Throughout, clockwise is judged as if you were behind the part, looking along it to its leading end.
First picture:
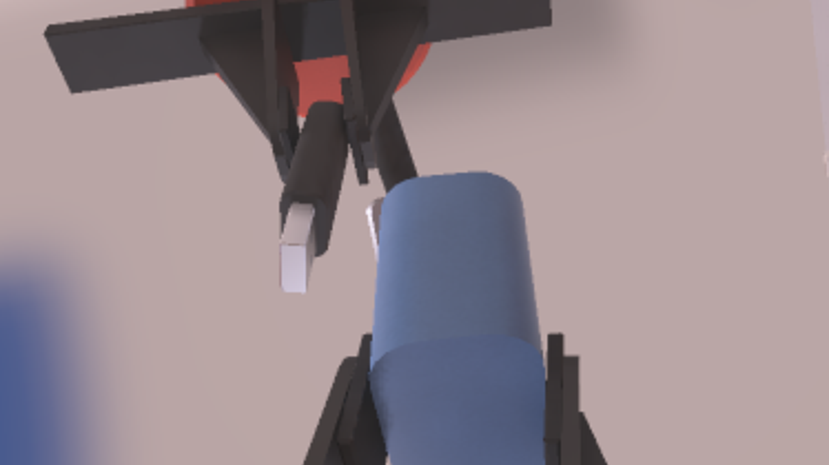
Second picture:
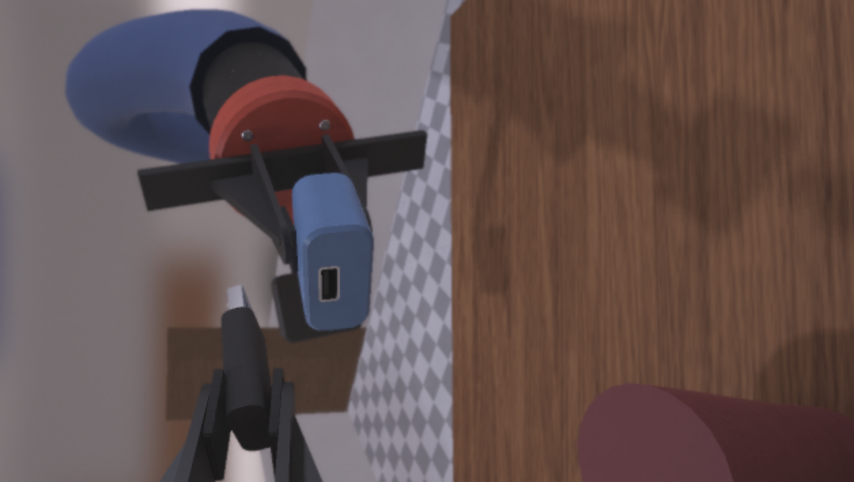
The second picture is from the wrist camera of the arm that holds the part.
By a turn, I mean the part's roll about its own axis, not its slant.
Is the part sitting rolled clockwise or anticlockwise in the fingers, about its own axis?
Anticlockwise
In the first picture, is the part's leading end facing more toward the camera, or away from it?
Toward
